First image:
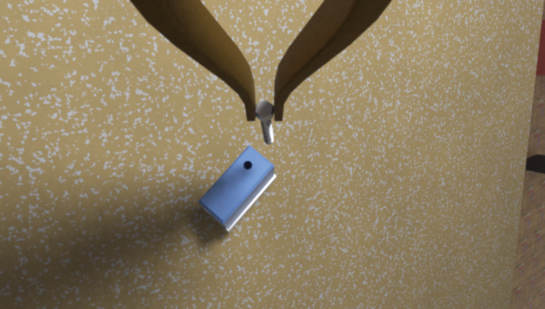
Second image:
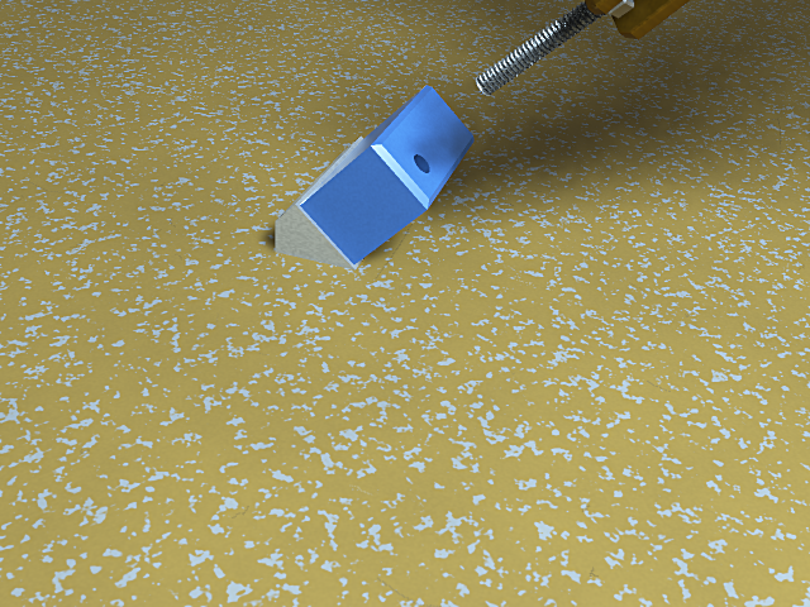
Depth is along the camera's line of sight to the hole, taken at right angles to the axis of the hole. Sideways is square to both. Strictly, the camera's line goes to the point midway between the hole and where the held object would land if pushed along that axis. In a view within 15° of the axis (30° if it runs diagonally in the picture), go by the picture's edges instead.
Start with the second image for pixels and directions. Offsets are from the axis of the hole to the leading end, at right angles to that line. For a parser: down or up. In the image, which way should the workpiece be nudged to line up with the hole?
down

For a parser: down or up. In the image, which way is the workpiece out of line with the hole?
up

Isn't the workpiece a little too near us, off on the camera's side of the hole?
Yes

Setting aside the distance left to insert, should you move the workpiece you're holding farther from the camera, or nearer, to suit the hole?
Farther

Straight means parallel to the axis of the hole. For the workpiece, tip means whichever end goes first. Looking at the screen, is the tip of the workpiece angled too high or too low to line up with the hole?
Too high
